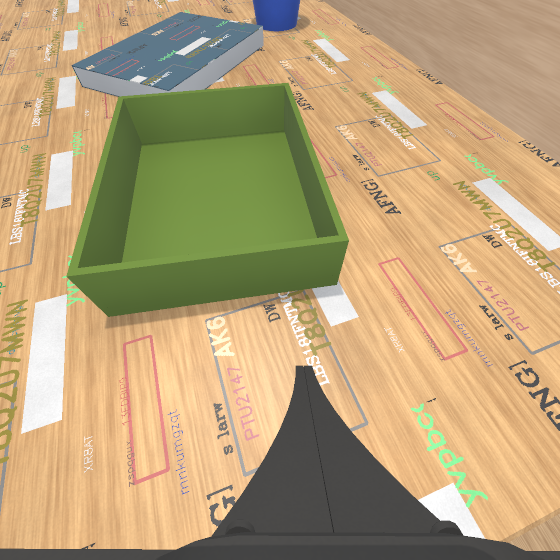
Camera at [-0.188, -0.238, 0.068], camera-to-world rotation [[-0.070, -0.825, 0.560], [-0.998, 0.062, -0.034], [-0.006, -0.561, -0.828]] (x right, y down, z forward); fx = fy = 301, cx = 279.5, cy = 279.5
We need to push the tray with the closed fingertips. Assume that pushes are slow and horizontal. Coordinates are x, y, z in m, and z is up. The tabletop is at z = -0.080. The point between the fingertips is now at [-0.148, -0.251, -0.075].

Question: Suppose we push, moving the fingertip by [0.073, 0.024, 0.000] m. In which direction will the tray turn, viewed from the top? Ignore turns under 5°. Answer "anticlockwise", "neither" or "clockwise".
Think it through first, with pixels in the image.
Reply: The push goes from [303, 376] to [250, 257].
In the image, it goes mostly up.
The center of mass is at [216, 187]. Projected to the push's height, it's at [218, 195].
The push's line passes through the center of mass.
Pushing up, through the center of mass, slides it with almost no turn.
Answer: neither
